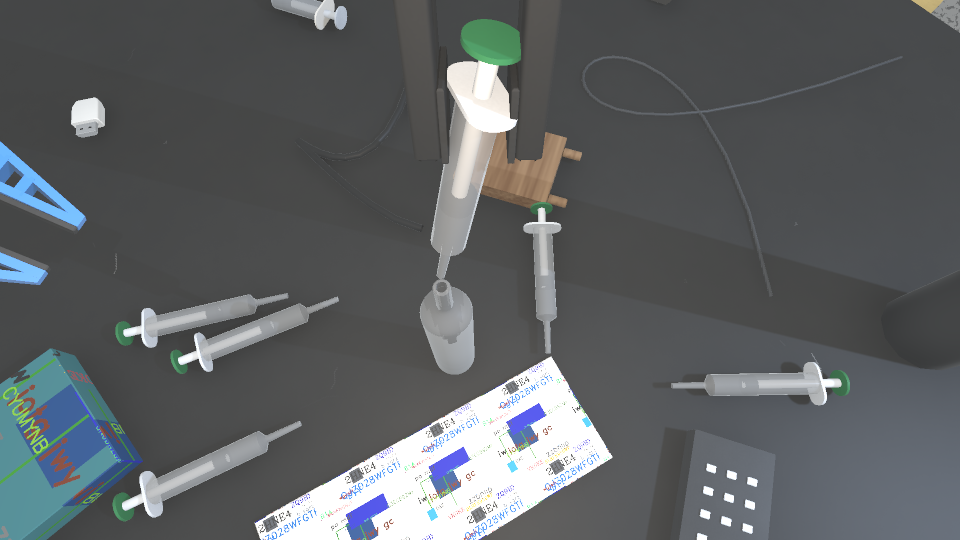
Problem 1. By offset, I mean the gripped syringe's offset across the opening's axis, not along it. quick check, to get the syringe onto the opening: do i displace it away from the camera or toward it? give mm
toward the camera, 2 mm
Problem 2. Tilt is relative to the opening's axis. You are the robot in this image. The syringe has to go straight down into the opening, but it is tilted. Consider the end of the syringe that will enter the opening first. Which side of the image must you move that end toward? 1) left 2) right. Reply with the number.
2
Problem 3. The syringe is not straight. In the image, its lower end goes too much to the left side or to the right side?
left
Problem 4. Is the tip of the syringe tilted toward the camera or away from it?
toward
